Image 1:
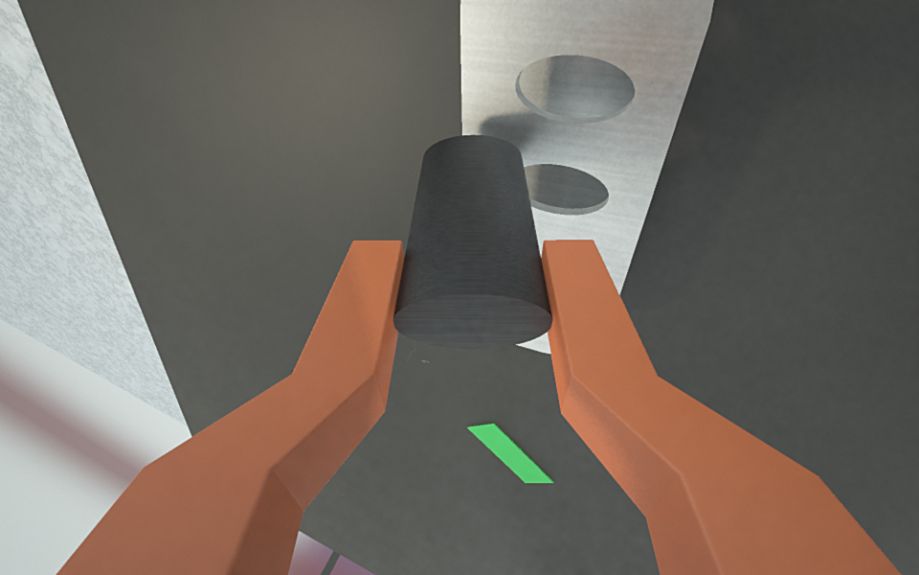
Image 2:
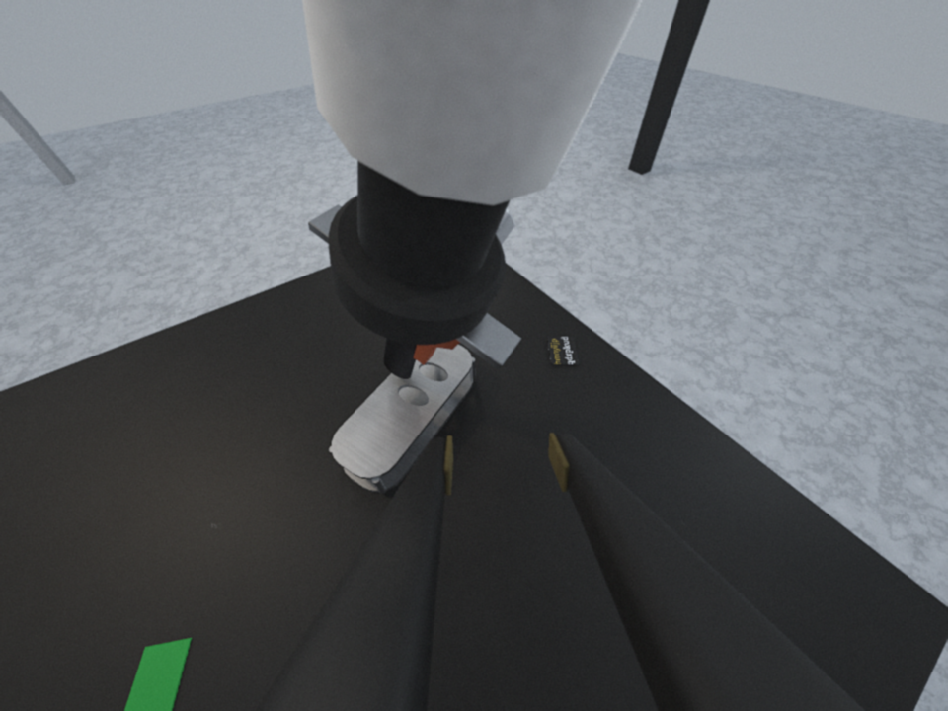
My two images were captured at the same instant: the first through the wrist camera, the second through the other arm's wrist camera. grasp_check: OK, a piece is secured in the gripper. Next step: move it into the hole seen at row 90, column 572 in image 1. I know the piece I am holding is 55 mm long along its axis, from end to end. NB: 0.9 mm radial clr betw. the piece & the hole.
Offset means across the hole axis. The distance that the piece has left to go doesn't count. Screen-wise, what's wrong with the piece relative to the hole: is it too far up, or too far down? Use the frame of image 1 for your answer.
It's too far down on the screen.
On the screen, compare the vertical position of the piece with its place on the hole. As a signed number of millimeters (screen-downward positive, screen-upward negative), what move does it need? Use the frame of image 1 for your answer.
-16 mm
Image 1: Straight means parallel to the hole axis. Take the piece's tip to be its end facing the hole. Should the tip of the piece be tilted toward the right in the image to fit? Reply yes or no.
yes
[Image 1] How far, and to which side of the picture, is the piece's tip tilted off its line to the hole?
20.3° to the left
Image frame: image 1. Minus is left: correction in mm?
20 mm
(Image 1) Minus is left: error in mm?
-20 mm
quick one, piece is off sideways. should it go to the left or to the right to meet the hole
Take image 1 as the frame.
to the right
